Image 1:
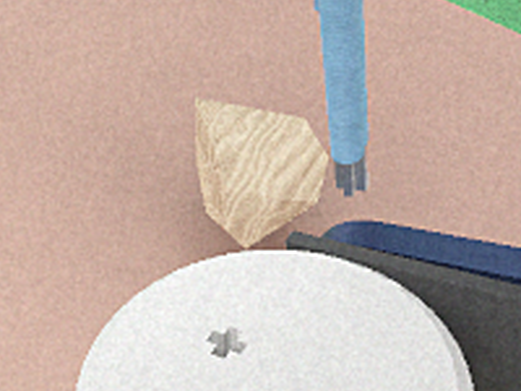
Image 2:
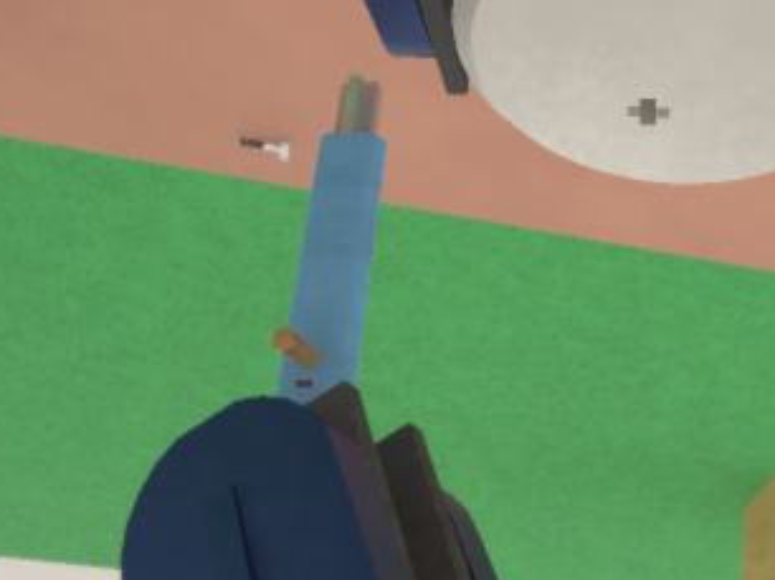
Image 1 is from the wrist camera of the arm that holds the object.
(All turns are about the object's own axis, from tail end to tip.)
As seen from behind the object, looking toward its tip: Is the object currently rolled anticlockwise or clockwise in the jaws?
clockwise
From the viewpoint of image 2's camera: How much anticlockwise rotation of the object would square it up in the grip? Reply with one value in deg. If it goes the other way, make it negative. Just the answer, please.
13
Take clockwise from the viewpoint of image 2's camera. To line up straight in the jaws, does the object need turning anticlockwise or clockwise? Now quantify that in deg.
anticlockwise, 13°
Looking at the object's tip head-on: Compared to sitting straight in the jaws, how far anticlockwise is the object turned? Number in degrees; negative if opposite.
13
